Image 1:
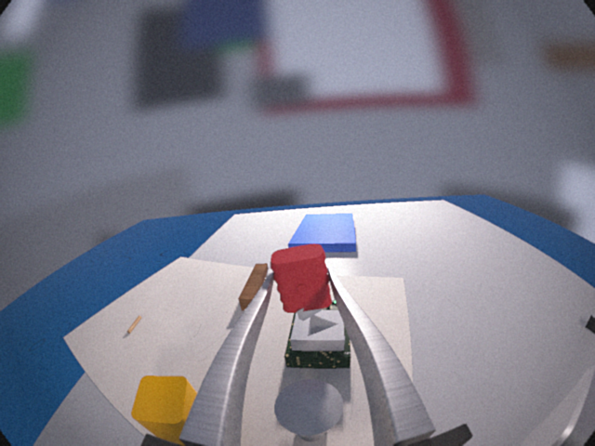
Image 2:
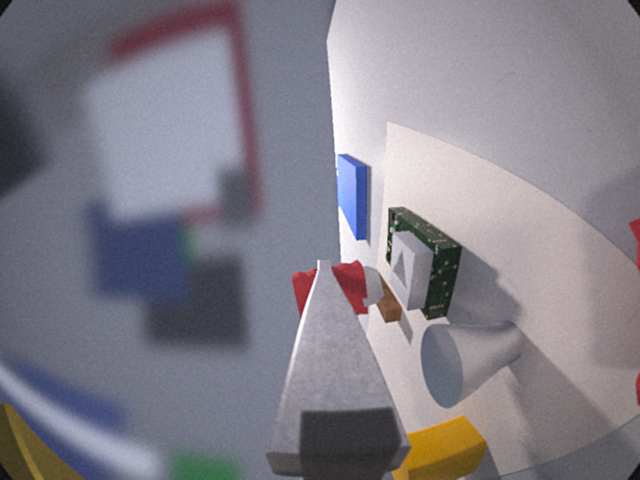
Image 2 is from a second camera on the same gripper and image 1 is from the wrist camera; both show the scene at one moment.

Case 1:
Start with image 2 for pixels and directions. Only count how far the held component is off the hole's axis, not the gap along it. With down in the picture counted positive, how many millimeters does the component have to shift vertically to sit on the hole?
-6.2 mm
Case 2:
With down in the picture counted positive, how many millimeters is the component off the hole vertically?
6.2 mm
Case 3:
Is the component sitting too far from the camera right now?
Yes
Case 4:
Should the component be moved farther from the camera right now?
No
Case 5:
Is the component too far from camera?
Yes
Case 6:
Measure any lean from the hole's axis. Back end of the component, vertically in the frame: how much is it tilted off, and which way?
7°, down
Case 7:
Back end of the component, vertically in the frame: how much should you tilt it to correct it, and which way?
7°, up
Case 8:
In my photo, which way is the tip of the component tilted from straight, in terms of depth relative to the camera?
Away from the camera
